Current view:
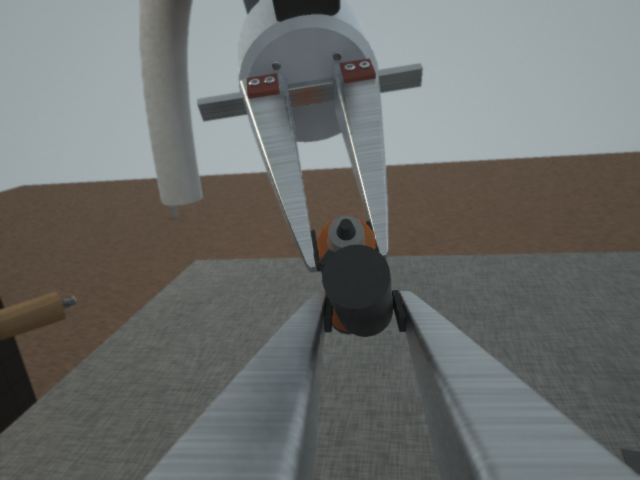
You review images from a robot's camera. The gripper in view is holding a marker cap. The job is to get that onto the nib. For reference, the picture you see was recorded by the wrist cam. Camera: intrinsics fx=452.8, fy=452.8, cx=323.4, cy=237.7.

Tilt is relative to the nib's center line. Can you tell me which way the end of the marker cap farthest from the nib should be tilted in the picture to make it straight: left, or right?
Right
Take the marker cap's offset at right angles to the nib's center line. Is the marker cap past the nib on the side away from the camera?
No
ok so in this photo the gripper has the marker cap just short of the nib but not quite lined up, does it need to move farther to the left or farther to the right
farther to the left
